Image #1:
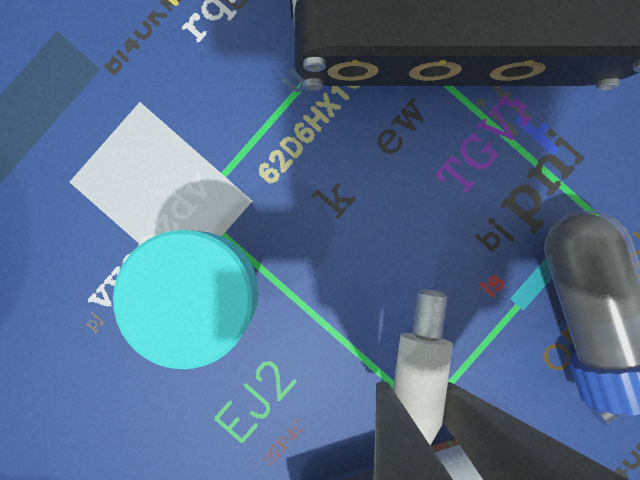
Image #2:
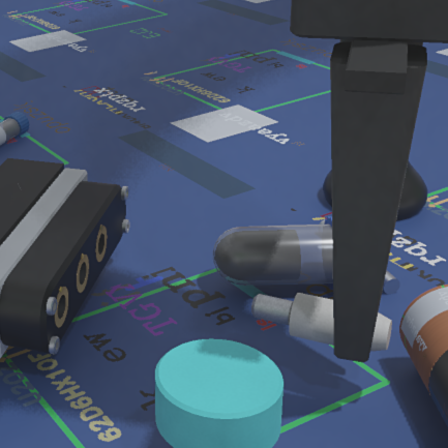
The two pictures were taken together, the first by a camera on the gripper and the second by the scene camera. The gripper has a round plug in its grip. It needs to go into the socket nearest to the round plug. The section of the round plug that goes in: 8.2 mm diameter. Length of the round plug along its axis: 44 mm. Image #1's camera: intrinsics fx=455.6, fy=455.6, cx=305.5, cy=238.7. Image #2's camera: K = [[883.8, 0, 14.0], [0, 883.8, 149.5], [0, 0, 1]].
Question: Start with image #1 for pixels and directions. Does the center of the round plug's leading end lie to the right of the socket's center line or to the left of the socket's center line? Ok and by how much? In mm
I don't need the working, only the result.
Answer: 0 mm
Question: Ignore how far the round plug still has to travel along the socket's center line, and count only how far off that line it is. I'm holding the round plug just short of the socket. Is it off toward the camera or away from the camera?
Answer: It's off away from the camera.
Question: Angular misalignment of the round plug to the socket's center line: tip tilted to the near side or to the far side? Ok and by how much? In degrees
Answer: 3° to the far side
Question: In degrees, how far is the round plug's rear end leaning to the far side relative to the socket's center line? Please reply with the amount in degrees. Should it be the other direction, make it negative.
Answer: -3
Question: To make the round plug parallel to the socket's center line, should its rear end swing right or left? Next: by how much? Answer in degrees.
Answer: 7° right
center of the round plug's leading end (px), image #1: (433, 290)
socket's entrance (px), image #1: (434, 71)
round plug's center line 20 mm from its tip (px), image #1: (423, 359)
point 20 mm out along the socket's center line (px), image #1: (434, 142)
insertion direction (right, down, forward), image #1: [0.00, -1.00, 0.00]
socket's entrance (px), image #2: (82, 273)
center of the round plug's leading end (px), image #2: (253, 304)
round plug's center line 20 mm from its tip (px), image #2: (313, 318)
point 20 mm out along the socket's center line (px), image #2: (135, 281)
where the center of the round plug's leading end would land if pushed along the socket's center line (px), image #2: (83, 279)
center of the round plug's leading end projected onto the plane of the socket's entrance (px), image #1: (433, 74)
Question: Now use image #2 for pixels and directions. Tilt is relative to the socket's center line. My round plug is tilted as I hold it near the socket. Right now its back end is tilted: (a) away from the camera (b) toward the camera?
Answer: b
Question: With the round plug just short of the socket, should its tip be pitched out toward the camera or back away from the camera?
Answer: Out toward the camera
